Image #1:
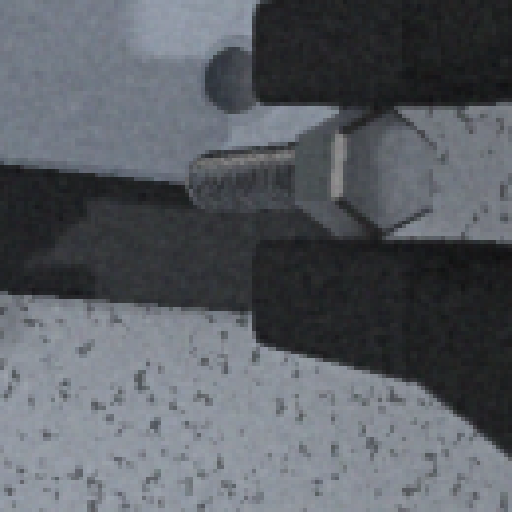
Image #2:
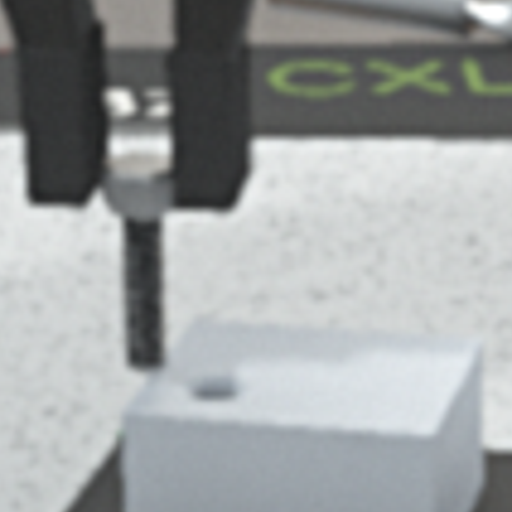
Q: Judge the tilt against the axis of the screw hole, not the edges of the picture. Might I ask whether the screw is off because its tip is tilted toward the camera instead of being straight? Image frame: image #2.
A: No

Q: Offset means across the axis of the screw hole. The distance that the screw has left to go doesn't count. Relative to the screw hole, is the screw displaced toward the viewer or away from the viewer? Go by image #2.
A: Away from the viewer

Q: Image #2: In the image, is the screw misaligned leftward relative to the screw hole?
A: Yes

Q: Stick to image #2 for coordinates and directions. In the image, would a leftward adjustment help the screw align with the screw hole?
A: No

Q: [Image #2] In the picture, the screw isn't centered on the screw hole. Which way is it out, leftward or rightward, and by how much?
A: Leftward, 9 mm
